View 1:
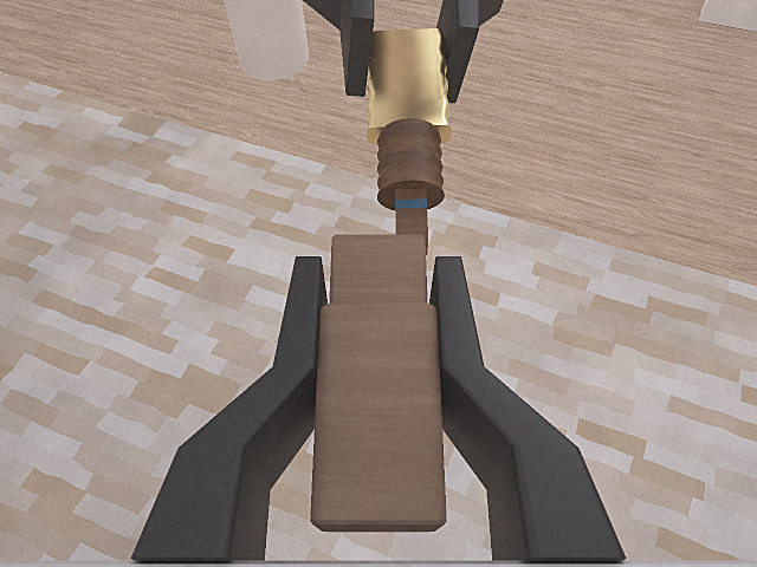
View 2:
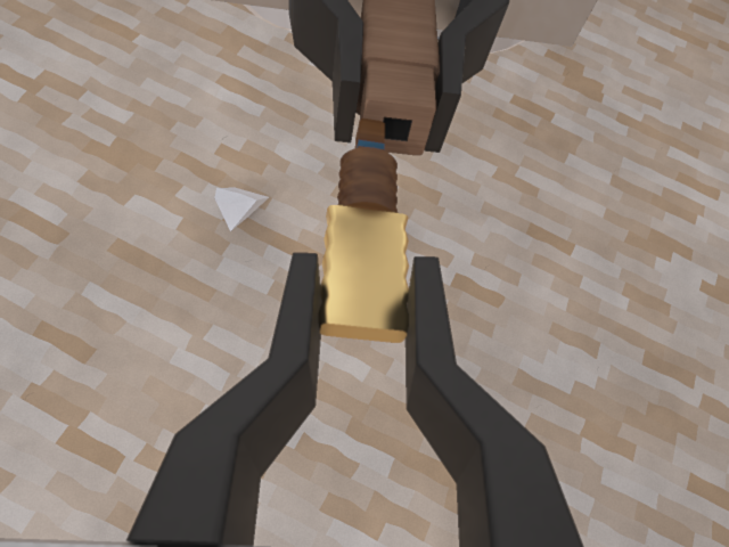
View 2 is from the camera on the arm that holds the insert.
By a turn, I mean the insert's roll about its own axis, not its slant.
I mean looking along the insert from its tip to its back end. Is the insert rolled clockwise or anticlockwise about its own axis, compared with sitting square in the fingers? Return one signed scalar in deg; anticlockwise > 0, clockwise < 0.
+9
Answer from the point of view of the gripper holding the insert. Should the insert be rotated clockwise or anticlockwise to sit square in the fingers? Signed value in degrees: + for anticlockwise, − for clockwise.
+9
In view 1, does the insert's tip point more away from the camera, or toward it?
toward
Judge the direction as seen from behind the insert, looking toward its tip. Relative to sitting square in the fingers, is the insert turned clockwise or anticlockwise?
clockwise
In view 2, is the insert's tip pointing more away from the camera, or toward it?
away
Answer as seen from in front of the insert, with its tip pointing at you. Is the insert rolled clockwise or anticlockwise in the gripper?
anticlockwise
